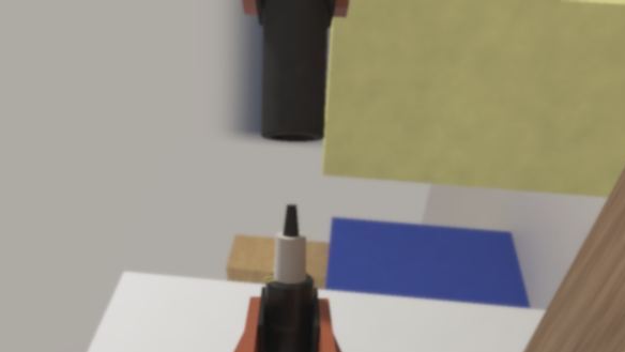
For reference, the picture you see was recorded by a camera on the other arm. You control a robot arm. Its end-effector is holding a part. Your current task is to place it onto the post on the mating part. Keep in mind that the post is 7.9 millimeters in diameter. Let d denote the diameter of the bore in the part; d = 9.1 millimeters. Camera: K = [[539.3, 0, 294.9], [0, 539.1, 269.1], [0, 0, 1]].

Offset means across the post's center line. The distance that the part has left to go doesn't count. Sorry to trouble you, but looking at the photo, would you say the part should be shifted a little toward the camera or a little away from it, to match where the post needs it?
away
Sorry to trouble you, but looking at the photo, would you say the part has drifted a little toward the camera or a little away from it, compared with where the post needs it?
toward
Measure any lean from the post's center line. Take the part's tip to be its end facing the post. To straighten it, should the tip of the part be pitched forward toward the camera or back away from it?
The tip should be pitched back away from the camera.
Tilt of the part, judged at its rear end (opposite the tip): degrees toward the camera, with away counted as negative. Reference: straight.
-14.6°
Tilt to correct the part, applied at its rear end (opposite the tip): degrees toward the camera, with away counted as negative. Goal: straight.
14.6°
